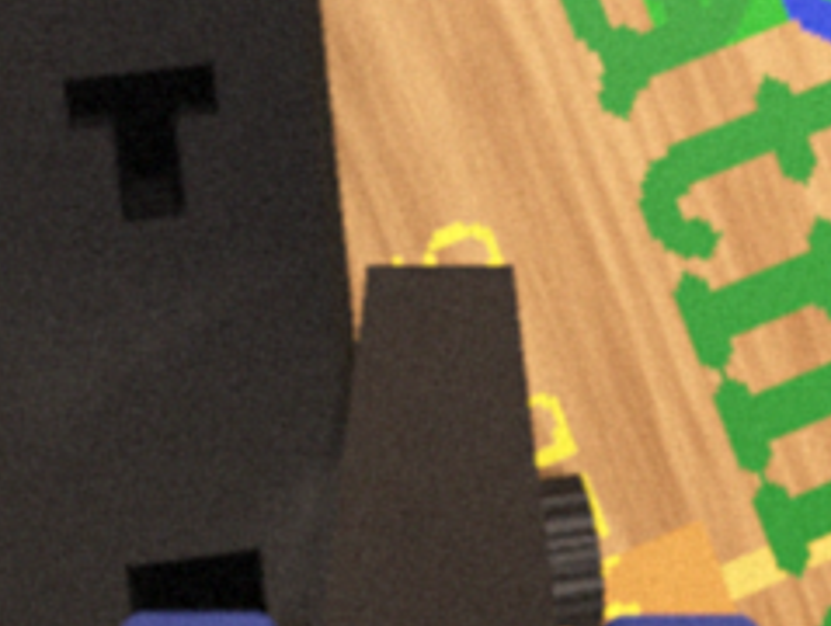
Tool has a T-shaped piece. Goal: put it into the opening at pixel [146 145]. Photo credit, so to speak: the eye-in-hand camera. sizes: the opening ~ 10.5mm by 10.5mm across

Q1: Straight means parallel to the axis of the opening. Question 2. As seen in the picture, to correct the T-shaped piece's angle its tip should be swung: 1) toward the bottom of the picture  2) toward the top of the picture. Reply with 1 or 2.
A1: 1
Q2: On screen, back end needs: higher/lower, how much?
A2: Higher, 4.3°
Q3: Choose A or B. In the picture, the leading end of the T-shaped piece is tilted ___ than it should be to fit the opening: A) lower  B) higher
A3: B
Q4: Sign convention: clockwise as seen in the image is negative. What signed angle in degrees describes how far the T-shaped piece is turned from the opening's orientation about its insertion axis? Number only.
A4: -5.5
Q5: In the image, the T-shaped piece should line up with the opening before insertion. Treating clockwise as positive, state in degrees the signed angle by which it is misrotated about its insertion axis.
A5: +5.5°
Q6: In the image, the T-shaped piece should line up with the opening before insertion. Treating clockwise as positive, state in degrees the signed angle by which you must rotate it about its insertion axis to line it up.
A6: -5.5°
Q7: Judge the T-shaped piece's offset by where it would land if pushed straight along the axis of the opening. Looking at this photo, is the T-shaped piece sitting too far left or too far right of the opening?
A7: It's sitting too far right.
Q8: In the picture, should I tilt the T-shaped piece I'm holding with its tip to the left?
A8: Yes
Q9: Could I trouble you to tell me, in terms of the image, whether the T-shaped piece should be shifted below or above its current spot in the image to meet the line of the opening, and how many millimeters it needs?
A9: Above, 12.0 mm
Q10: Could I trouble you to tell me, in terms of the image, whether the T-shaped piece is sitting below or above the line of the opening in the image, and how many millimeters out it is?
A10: Below, 12.0 mm
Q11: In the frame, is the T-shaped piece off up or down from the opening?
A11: down
